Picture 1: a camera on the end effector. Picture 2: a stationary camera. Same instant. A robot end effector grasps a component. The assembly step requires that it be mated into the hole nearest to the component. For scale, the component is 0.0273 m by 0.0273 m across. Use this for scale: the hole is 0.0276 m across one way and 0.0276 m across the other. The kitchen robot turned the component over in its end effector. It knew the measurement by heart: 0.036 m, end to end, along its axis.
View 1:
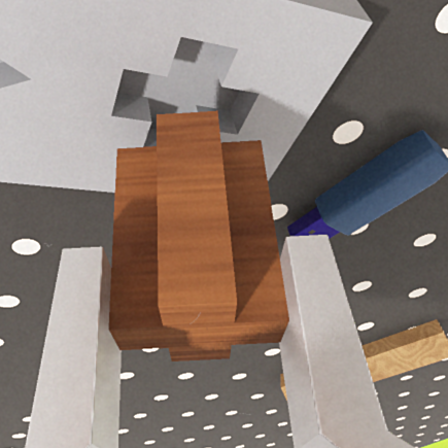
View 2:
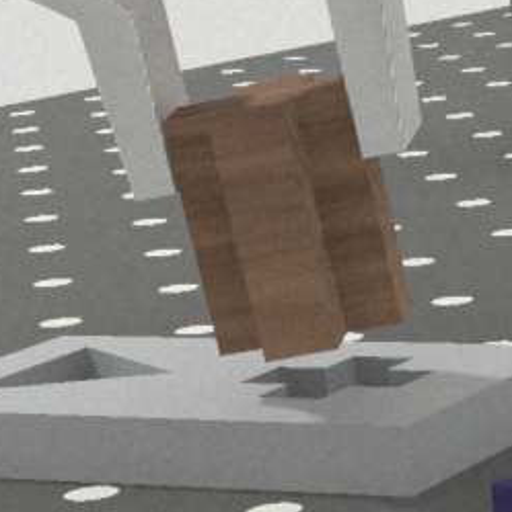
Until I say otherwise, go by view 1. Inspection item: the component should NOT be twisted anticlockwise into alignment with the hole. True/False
True
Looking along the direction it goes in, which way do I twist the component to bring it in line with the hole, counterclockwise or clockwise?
Twist it 21° clockwise.
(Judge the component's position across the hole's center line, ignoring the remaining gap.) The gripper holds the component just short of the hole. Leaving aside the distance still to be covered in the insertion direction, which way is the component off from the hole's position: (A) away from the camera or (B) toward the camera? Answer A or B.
A
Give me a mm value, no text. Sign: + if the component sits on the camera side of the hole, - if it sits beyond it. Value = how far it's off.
-6.9
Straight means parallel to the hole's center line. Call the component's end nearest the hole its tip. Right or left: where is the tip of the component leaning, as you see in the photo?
right
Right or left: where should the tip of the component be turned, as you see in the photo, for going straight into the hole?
left
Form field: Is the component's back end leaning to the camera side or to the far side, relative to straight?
The back end leans 4° to the far side.
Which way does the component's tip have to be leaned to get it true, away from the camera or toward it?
Away
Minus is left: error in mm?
-1.8 mm
